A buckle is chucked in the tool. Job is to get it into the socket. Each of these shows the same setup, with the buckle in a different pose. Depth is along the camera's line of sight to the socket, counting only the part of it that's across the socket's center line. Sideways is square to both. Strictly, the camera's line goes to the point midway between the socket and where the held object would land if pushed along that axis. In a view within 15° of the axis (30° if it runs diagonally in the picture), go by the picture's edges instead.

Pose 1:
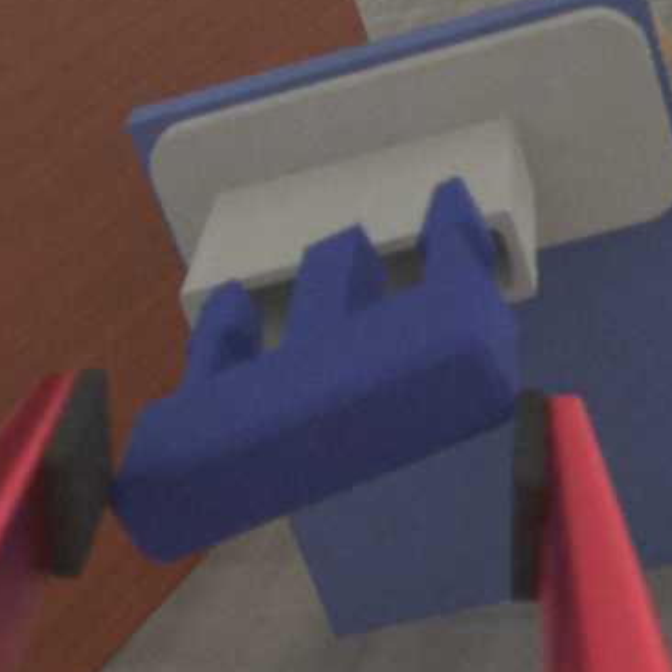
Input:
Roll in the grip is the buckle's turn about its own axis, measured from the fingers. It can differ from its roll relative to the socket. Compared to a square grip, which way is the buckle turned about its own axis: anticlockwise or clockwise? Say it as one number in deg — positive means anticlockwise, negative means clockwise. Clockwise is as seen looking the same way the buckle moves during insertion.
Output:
29.0

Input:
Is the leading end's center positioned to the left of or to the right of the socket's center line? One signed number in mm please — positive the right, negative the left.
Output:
-1.7

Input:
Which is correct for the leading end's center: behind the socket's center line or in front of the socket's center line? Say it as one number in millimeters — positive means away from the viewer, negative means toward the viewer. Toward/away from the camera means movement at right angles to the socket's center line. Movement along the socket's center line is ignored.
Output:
-6.3

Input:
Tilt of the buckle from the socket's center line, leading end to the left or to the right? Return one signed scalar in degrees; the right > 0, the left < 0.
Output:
0.0

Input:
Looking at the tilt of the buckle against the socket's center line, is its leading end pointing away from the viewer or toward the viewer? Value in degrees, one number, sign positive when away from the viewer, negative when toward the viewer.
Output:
0.0

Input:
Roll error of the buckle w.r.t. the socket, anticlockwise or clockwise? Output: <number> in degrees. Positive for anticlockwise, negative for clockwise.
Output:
10.4
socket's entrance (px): (356, 295)
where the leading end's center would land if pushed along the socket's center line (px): (350, 240)

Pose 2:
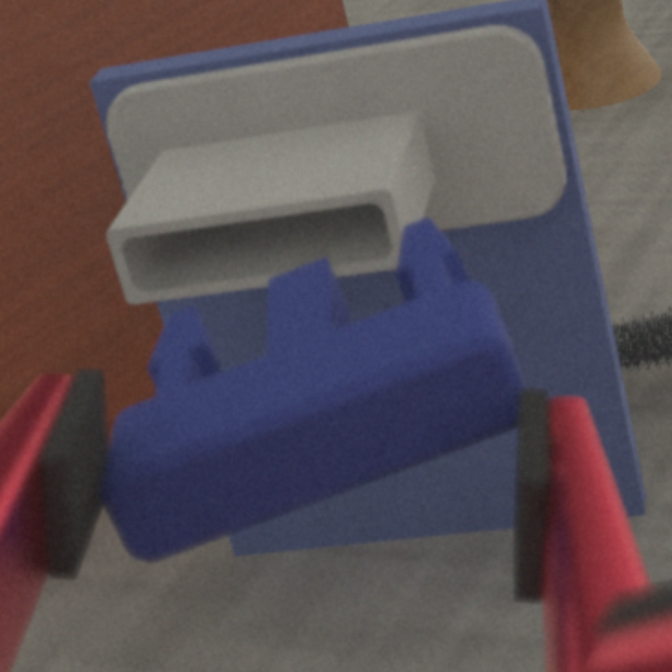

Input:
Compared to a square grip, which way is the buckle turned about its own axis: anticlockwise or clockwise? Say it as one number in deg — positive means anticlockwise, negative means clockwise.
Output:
21.9

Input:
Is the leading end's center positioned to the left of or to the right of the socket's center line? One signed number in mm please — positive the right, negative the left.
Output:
7.6

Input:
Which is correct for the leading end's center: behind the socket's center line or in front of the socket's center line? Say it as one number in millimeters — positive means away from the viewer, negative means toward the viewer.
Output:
-15.9

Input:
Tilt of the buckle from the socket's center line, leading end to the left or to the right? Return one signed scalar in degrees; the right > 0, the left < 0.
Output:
-8.4

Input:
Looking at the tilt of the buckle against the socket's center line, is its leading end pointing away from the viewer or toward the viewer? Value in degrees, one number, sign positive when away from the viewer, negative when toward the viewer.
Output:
10.9

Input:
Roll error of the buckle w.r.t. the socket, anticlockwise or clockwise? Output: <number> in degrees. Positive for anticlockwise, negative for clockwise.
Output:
8.2
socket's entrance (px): (255, 248)
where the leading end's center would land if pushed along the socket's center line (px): (359, 170)

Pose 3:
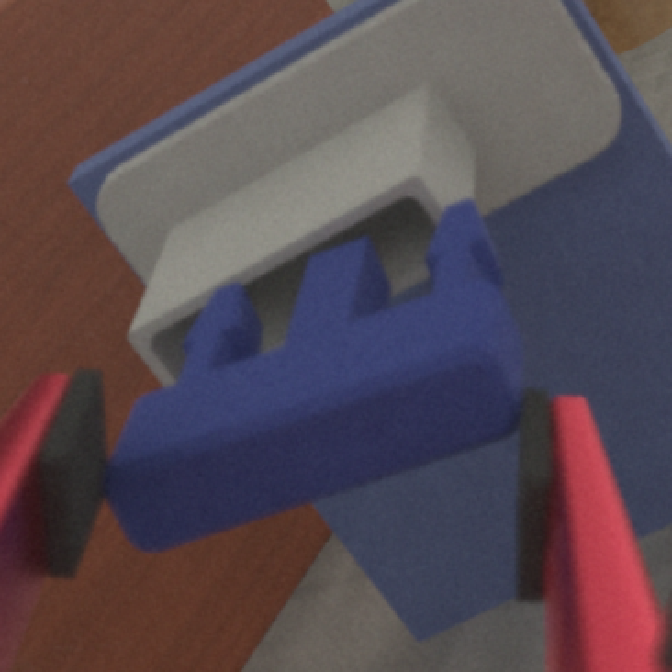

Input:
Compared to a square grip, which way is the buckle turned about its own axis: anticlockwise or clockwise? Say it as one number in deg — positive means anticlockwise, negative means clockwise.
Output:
24.0

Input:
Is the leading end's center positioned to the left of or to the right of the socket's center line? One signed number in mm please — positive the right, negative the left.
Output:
5.2

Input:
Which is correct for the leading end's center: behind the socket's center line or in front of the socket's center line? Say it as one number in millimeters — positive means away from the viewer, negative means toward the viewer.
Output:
-4.9

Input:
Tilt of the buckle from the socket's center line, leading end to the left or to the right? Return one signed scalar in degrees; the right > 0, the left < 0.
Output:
1.4

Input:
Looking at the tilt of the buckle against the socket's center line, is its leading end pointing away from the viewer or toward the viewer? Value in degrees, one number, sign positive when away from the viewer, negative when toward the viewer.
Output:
2.3

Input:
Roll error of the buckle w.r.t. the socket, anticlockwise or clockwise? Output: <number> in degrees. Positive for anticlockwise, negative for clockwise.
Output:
-9.3
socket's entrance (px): (295, 295)
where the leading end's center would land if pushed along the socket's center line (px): (352, 265)

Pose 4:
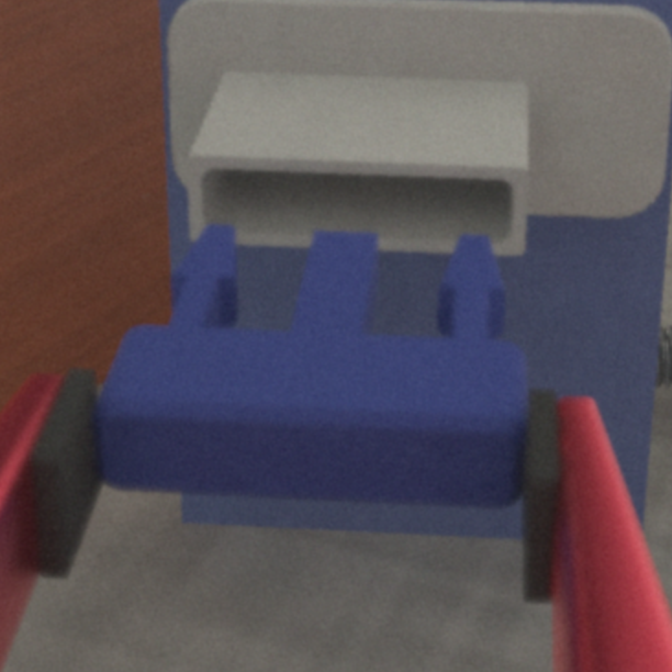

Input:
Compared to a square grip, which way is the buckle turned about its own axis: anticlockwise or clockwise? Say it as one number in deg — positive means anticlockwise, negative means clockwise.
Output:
0.0

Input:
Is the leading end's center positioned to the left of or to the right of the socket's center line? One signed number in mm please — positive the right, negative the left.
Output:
0.0

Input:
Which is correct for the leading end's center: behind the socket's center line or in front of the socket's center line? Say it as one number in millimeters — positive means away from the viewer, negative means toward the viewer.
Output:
0.0

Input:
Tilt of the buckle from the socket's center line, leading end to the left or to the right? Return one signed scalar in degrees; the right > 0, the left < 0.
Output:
0.0

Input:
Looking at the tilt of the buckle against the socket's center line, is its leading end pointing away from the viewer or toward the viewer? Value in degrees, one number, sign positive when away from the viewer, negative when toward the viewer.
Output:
0.0

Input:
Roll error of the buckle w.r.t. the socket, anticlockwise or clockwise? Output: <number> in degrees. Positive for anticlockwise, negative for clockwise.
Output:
0.0
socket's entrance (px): (356, 205)
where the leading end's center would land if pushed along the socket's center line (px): (356, 205)

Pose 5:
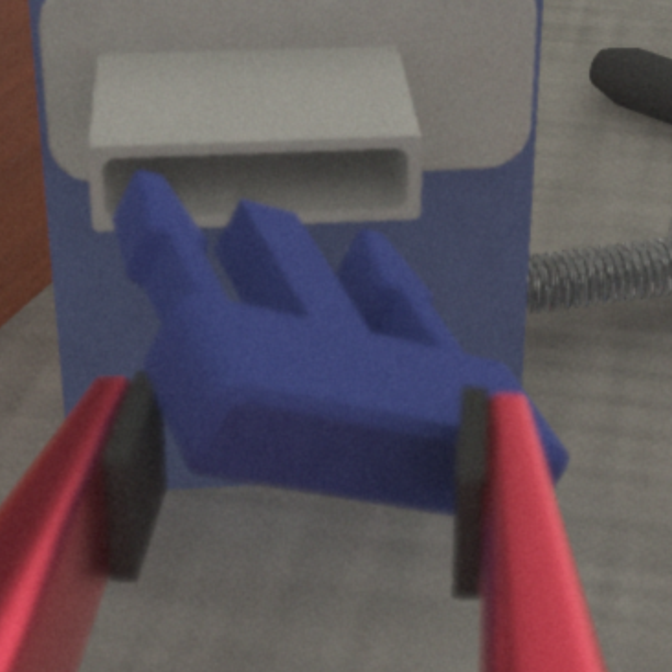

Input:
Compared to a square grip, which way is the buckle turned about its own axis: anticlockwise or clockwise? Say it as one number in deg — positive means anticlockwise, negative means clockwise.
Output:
-29.3

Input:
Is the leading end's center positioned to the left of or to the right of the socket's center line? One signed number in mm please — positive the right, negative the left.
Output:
-0.7

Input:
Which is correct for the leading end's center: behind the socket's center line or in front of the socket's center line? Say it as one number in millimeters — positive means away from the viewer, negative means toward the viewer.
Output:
-5.8

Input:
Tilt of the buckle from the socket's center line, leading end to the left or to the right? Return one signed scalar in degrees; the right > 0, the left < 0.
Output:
-15.8

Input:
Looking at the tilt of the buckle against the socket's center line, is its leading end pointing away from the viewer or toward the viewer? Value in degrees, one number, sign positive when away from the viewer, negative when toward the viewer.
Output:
-5.9

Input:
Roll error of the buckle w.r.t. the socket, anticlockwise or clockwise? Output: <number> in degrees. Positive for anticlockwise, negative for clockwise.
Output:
-27.3
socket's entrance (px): (257, 183)
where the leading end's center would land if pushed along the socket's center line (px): (247, 138)

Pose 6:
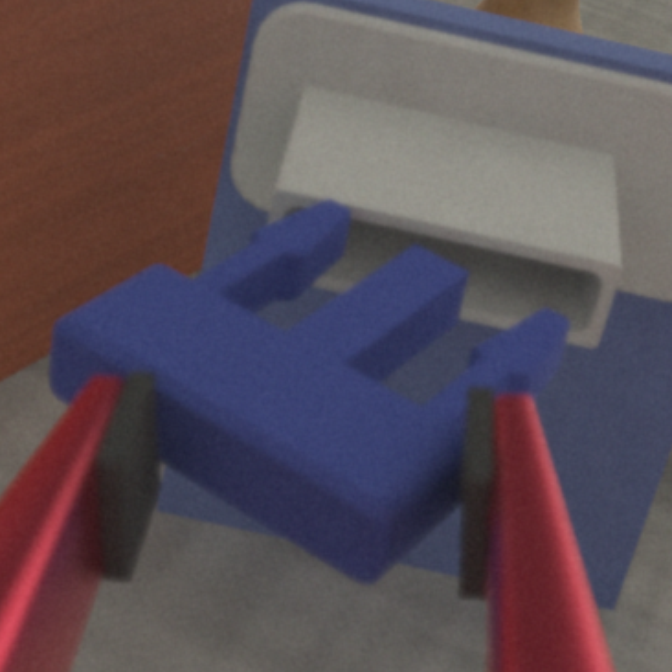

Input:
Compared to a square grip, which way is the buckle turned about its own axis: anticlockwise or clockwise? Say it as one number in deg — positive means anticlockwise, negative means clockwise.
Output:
-10.6

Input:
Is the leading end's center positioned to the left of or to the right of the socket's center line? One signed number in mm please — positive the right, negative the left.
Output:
0.2

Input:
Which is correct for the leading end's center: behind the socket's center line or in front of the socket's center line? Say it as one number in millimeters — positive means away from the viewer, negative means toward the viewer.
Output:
-3.1

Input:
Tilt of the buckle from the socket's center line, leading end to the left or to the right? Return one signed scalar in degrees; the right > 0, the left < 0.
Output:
29.2

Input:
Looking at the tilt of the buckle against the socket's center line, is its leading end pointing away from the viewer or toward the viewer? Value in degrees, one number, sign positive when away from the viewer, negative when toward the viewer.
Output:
1.4

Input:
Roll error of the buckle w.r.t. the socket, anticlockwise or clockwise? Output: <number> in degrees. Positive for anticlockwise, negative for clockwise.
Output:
1.9
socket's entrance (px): (438, 269)
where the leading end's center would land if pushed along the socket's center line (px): (443, 245)

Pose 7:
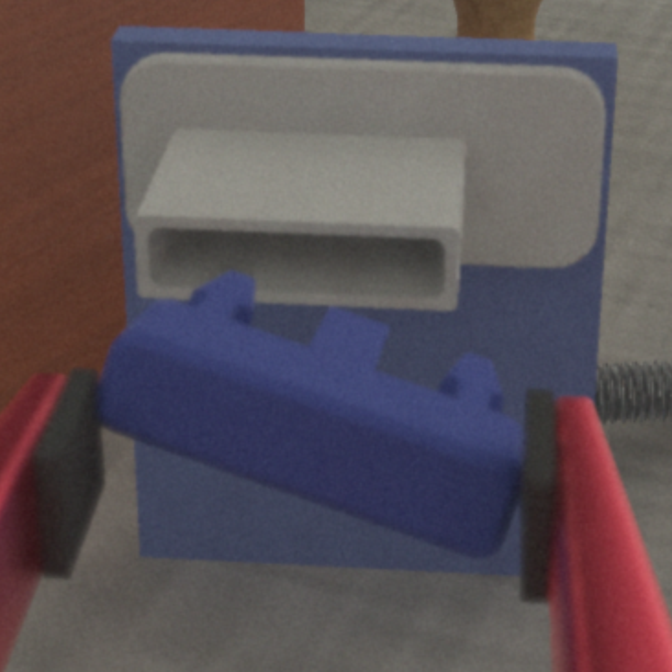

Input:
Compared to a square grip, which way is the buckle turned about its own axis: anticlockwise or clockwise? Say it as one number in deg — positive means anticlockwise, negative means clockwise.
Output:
-16.8

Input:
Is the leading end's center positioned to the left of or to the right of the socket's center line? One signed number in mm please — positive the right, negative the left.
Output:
7.8

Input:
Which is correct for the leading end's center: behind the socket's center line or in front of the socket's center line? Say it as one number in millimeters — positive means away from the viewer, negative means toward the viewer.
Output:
-2.1

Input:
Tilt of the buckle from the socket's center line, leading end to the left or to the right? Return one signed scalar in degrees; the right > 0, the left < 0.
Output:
4.1

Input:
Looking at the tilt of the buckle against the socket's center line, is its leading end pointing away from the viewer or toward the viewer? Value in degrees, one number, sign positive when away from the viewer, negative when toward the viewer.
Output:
15.8

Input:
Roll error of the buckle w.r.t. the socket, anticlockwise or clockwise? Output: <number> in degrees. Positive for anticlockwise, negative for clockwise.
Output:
-16.6
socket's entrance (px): (296, 263)
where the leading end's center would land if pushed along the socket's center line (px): (365, 261)

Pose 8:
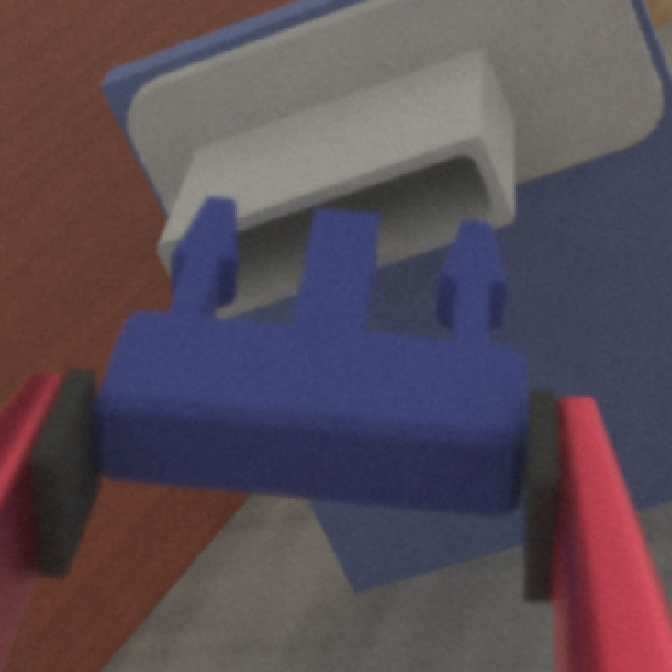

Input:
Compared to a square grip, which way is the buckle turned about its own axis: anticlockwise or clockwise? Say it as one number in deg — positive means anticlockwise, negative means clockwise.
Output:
-3.4

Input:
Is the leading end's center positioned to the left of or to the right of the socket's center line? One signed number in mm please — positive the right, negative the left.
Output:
1.4

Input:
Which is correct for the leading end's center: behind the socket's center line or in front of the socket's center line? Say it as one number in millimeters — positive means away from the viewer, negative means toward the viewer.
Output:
-2.6

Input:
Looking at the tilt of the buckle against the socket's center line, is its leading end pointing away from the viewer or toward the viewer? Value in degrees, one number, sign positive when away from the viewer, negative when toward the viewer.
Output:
-4.0

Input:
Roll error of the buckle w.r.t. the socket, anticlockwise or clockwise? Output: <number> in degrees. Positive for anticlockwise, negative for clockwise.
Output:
-26.3
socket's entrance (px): (333, 234)
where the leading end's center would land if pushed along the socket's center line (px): (350, 215)
